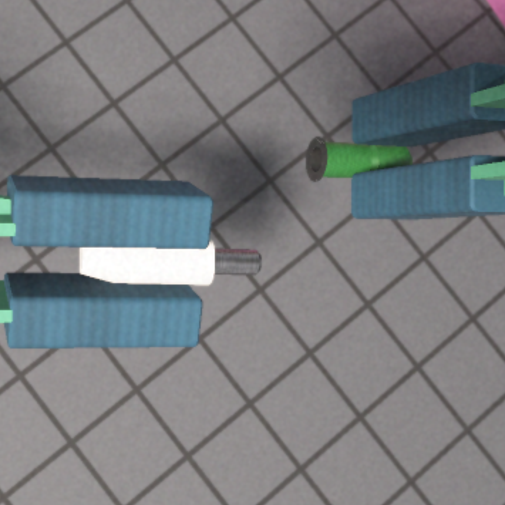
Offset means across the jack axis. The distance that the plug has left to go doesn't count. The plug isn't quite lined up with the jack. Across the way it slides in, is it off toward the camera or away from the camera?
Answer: toward
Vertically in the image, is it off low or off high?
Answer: Low
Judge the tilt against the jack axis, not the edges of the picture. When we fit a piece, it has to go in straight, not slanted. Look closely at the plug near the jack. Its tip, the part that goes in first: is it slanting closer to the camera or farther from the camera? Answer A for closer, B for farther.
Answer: A
